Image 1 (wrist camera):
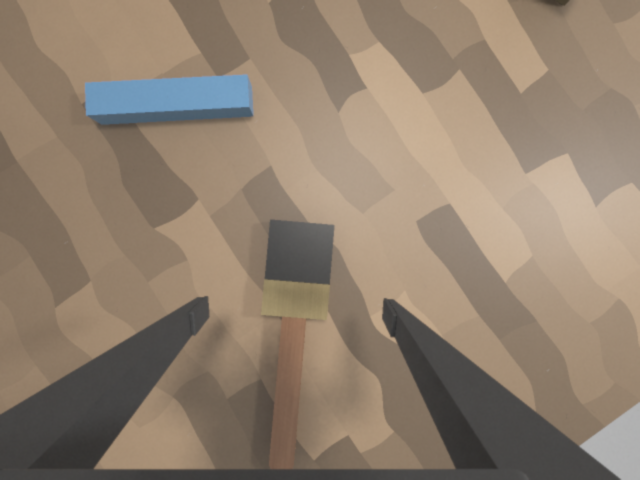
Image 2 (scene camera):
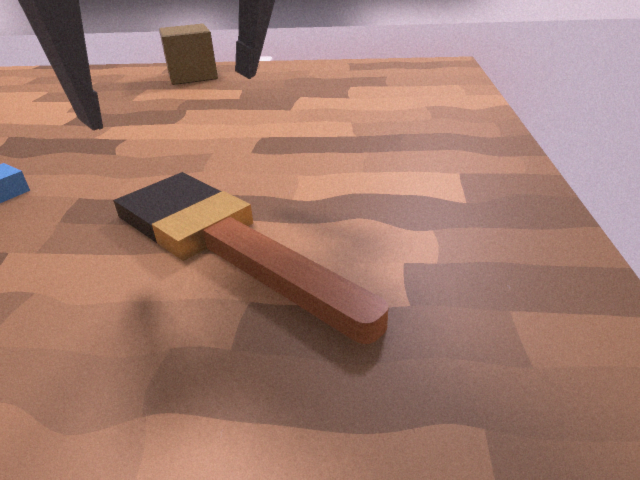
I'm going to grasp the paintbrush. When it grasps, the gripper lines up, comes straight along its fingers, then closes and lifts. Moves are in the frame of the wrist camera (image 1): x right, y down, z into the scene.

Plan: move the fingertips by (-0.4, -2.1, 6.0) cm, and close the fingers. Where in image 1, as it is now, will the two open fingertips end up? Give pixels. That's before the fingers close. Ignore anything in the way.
(236, 256) and (358, 258)

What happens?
The fingers miss it, and close on air.

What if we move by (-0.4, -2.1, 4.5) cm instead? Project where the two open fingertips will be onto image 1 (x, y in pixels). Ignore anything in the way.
(230, 259) and (361, 261)

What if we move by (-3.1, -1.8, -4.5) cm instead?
(67, 284) and (324, 288)

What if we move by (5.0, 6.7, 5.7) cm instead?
(310, 380) and (433, 381)

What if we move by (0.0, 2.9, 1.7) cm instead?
(221, 351) and (375, 352)
